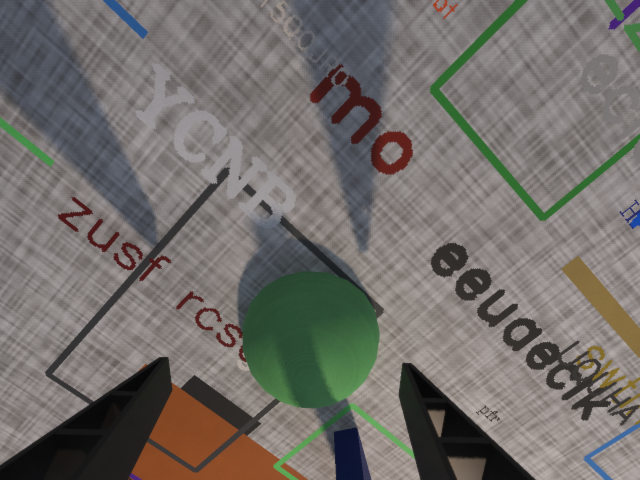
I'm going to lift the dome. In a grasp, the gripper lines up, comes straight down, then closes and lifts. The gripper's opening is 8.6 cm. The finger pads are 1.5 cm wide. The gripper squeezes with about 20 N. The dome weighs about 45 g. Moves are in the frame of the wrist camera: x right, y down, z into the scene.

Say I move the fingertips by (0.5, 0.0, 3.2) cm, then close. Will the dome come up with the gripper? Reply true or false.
true

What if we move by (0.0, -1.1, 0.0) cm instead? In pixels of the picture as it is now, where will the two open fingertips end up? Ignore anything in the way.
(170, 345) and (400, 350)

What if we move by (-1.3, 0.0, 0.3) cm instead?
(140, 370) and (364, 375)

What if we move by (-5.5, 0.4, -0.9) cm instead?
(0, 394) and (248, 399)

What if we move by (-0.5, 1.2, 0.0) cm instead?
(156, 405) and (386, 410)

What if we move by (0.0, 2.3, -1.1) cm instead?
(156, 453) and (407, 458)
